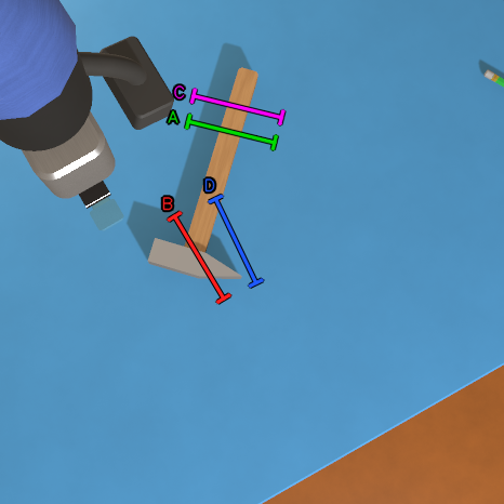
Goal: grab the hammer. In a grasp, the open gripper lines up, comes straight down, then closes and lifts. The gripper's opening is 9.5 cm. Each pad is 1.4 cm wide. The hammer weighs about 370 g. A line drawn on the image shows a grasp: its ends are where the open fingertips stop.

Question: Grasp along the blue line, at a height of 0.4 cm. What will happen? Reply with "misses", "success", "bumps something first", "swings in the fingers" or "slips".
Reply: bumps something first
